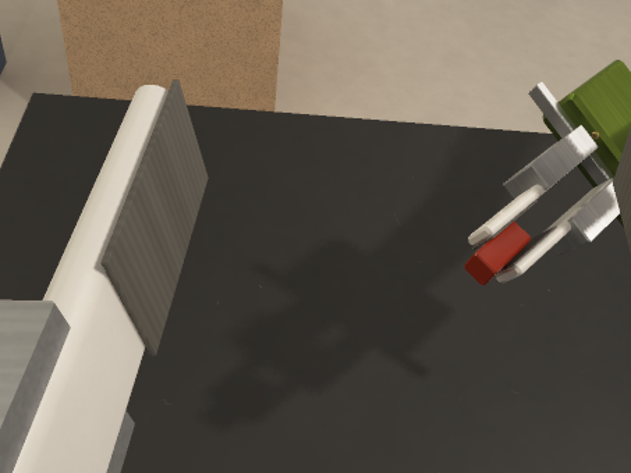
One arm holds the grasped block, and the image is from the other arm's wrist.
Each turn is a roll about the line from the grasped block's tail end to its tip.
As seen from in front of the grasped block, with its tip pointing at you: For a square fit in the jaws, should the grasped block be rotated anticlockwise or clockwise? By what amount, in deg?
clockwise, 12.4 deg

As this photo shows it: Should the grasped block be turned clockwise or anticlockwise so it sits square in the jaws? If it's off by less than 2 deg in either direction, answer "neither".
clockwise

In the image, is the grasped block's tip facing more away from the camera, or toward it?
toward
